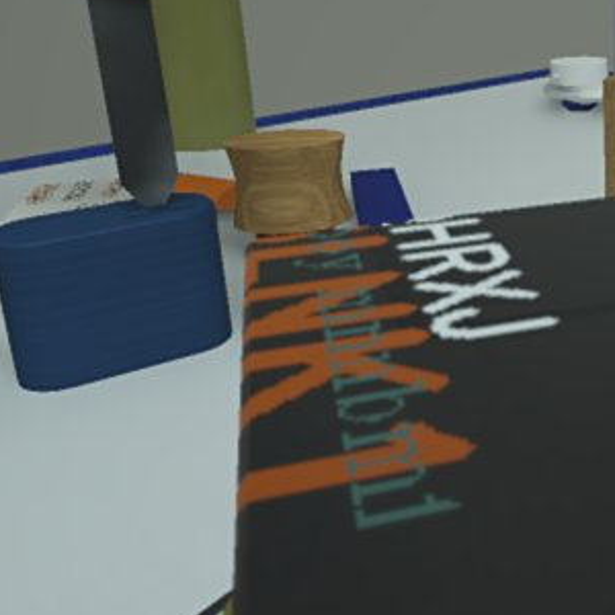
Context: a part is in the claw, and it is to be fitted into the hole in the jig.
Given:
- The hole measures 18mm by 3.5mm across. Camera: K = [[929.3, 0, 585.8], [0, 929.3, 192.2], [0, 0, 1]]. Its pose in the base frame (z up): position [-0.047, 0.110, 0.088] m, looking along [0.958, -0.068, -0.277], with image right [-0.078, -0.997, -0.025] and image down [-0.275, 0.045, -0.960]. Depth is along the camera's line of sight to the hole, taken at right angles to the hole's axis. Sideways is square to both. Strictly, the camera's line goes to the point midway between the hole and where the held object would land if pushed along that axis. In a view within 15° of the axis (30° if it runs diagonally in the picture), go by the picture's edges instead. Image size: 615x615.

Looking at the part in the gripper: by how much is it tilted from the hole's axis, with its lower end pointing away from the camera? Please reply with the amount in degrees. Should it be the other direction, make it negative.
-3

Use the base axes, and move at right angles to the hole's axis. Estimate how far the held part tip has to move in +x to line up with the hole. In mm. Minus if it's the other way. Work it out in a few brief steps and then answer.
Move right ≈ 1.0 mm, along [0.37, -0.93, 0.00]
Move away from the camera ≈ -1.4 mm, along [0.93, 0.37, 0.00]
x: 1.0 × 0.37 + -1.4 × 0.93 = -0.9 mm
Final answer: -0.9

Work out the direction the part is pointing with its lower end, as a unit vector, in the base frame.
[-0.04, -0.03, -1.00]

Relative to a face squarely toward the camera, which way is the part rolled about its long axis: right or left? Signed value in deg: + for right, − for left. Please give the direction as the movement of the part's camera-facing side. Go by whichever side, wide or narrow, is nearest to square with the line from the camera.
4

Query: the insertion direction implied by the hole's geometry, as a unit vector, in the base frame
[0.00, 0.00, -1.00]

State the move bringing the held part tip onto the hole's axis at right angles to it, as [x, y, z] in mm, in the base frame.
[-0.9, -1.5, 0.0]

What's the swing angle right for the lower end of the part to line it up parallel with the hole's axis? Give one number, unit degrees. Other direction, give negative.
-1

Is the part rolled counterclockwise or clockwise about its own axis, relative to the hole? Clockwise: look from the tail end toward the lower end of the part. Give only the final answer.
clockwise

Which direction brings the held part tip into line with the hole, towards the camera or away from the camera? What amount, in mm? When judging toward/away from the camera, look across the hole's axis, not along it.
Can't tell exactly from this view: somewhere between 4.0 mm towards and 6.0 mm away. I'd look again from closer, or from another side.

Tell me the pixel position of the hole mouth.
(159, 209)

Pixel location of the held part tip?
(154, 205)

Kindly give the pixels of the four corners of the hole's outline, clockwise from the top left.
(123, 214), (190, 202), (193, 205), (126, 217)

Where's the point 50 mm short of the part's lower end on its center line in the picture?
(124, 31)

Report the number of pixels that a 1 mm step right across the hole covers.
3.8

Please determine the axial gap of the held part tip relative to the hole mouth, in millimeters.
1.0 mm

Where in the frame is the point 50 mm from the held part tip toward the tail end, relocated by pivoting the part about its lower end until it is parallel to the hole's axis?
(126, 31)

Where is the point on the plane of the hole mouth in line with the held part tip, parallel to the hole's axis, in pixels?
(155, 209)
